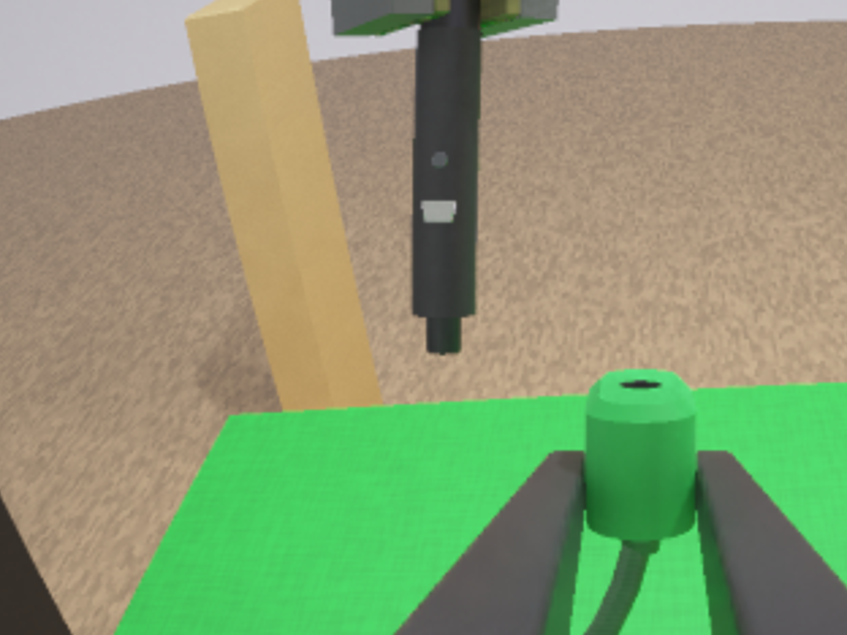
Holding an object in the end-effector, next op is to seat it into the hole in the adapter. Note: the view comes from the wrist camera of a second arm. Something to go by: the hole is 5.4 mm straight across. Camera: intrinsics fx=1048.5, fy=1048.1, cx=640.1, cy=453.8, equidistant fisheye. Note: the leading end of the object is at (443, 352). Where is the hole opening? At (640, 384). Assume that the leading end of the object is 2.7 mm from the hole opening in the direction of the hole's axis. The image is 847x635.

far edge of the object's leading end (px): (445, 349)
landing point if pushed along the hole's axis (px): (444, 372)
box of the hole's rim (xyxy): [619, 380, 662, 388]
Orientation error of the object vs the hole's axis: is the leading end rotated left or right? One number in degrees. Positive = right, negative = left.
-2
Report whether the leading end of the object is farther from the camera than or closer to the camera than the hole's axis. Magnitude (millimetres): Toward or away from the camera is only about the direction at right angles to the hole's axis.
farther, 11.8 mm
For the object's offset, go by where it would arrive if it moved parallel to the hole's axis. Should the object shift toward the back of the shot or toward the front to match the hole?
Toward the front
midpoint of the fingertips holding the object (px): (442, 26)
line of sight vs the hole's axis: 78°
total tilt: 2°
